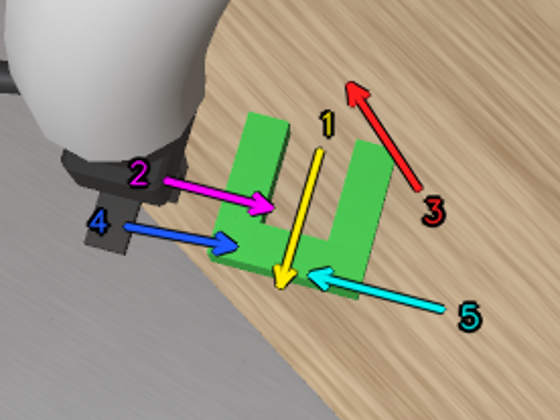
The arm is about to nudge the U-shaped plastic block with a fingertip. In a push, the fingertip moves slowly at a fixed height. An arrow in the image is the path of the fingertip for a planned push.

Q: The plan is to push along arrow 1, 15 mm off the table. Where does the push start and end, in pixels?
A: From [320, 151] to [280, 285]

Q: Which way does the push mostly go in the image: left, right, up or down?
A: down

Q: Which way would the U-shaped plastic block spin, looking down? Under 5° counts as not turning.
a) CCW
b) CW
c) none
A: c
